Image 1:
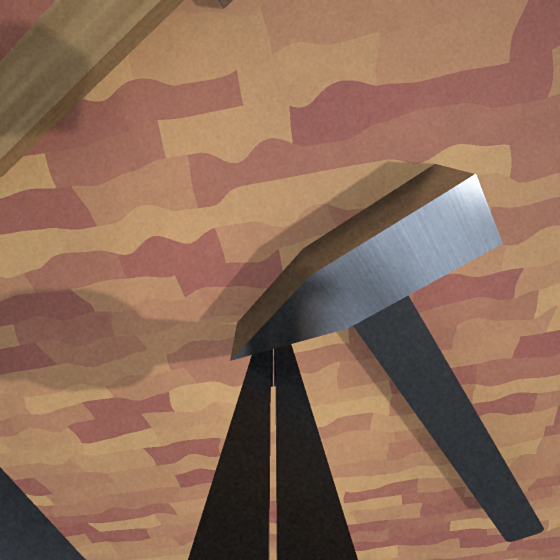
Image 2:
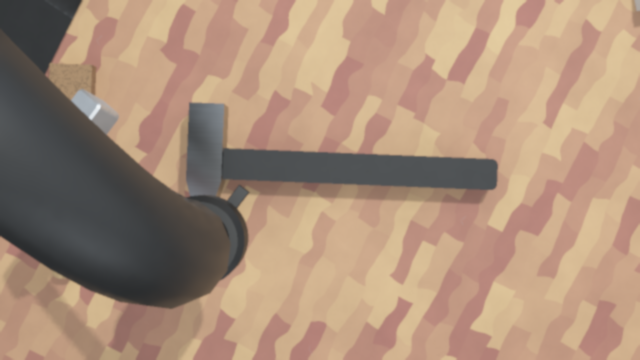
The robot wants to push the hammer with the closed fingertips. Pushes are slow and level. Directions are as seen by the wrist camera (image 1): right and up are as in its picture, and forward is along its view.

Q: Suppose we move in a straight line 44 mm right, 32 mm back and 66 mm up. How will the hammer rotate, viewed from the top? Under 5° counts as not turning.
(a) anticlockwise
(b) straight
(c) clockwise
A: c

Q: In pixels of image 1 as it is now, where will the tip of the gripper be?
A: (382, 205)

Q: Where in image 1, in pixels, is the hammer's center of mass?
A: (377, 290)
